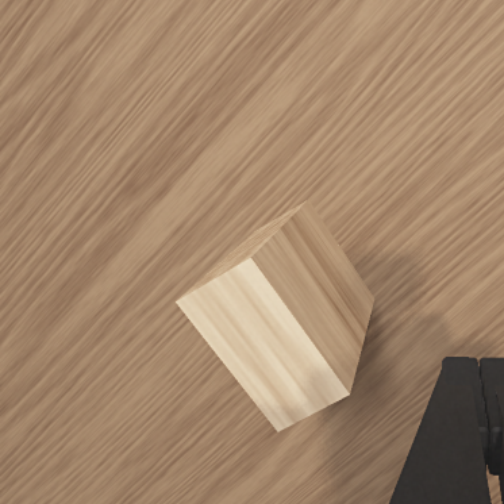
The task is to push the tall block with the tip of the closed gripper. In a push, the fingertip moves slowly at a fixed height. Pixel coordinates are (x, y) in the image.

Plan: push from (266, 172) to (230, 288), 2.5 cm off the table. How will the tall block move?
It slides, and turns counterclockwise by about 45° (seen from above).
